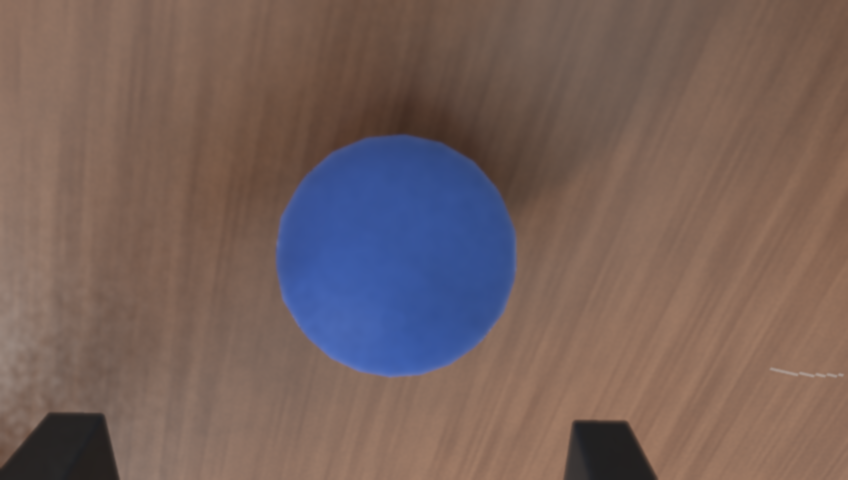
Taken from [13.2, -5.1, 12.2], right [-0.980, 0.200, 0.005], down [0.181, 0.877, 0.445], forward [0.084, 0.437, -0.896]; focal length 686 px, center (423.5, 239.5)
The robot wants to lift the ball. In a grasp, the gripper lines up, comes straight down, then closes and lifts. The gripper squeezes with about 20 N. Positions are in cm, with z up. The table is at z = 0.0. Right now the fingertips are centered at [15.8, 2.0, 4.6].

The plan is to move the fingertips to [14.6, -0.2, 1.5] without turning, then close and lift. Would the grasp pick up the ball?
Yes.
